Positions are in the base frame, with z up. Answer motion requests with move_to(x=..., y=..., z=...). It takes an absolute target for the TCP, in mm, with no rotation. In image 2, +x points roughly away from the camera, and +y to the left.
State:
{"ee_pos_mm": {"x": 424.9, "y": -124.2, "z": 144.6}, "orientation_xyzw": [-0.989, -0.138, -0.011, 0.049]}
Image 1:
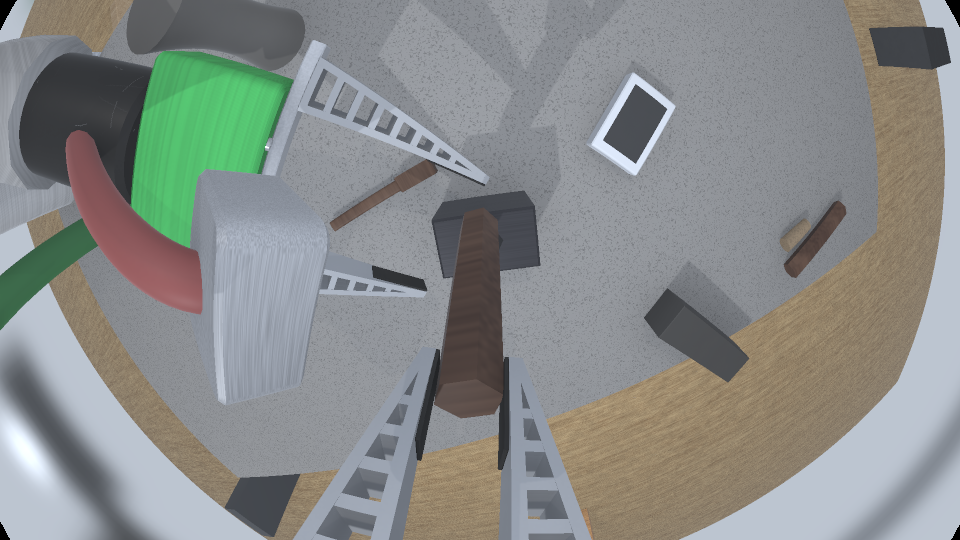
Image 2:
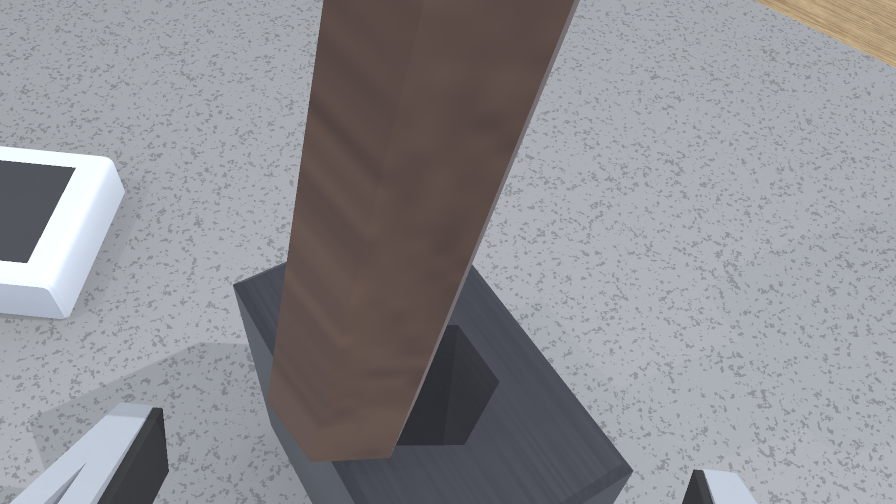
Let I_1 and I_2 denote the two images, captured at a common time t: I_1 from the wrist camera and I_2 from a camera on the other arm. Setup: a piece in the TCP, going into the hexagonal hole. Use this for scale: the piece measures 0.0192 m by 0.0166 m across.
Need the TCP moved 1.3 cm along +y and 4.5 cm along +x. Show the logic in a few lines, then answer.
Now at {"x": 424.9, "y": -124.2, "z": 144.6}
Move by {"x": 45.0, "y": 13.0, "z": 0.0}
x: 424.9 + 45.0 = 469.9
y: -124.2 + 13.0 = -111.2
z: 144.6 + 0.0 = 144.6
=> move_to(x=469.9, y=-111.2, z=144.6)
